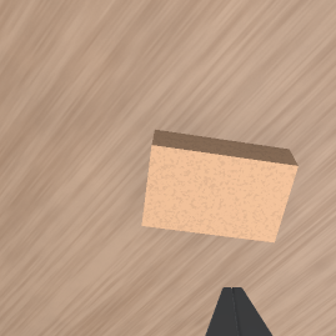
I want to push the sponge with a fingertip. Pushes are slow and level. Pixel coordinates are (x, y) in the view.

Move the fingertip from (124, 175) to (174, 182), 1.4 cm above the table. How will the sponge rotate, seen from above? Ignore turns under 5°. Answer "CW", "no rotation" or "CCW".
no rotation
